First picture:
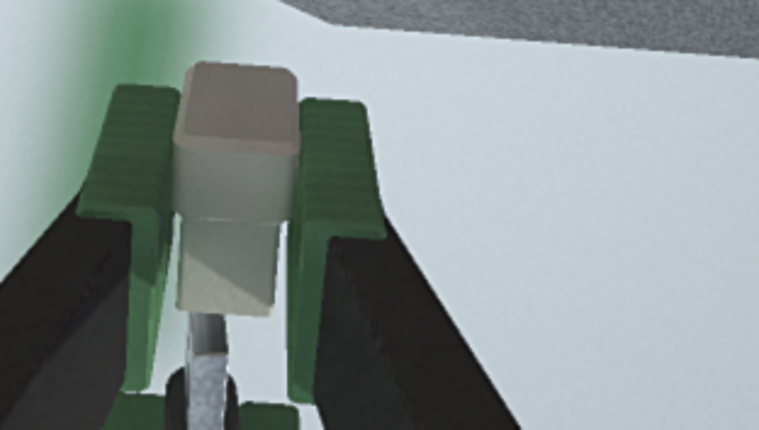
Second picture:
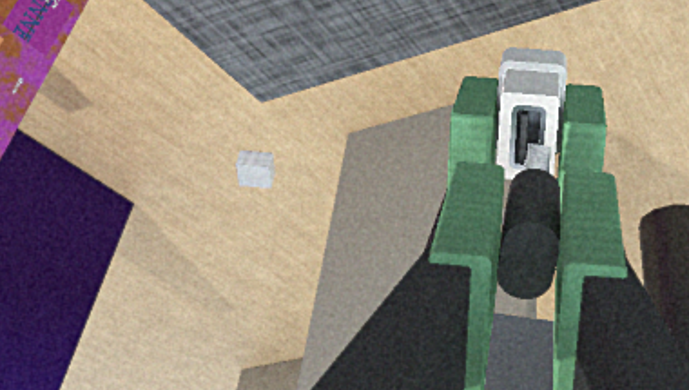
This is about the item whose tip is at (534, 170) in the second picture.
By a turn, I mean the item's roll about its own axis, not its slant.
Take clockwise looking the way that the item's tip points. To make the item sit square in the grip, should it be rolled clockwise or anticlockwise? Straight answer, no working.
anticlockwise
